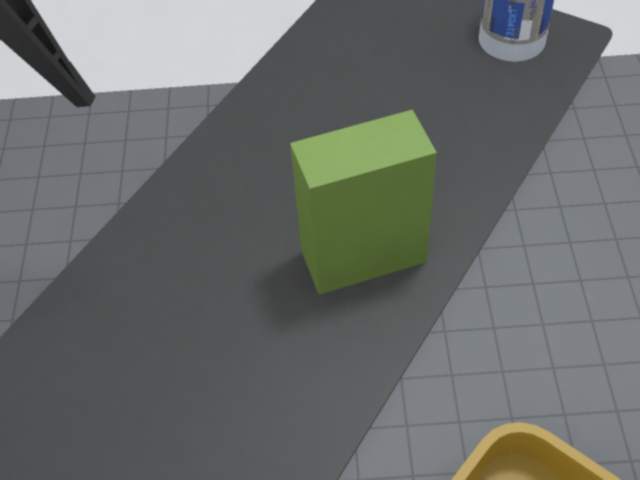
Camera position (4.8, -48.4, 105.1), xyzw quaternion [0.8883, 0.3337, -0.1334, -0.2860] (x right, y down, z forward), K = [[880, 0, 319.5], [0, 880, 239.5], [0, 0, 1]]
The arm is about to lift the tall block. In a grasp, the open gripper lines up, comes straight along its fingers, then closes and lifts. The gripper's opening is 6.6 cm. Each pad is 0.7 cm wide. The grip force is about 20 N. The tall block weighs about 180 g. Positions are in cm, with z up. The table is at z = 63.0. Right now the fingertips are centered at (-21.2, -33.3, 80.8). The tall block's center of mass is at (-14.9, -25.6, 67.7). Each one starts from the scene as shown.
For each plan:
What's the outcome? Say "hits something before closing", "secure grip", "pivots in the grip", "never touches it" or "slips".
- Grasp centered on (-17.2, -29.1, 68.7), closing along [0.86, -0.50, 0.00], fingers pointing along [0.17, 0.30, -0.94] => never touches it
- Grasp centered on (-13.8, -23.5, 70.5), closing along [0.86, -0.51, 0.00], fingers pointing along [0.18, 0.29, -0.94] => secure grip
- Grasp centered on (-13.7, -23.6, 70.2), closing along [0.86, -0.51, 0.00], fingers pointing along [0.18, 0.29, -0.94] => secure grip
